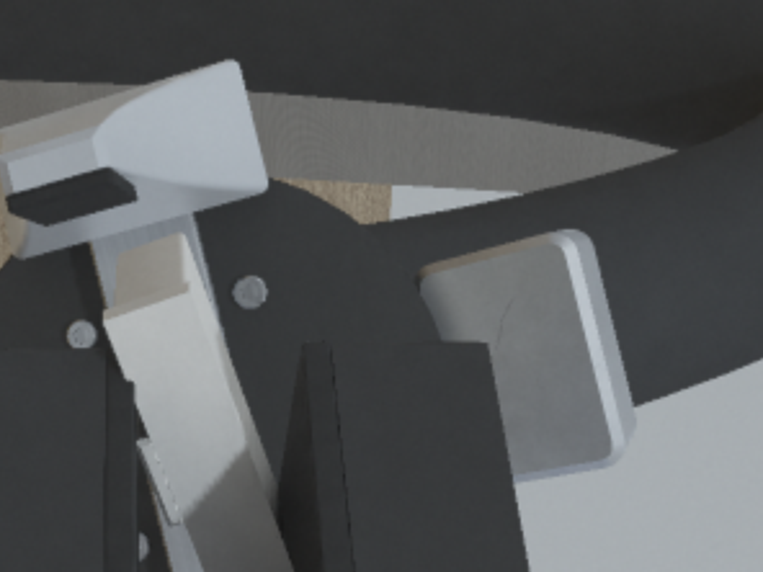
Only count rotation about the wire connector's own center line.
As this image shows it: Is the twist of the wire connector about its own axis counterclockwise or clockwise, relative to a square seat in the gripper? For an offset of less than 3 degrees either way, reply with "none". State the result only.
counterclockwise
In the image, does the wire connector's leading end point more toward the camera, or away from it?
away
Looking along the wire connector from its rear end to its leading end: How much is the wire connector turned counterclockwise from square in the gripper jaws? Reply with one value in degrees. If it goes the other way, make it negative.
+19
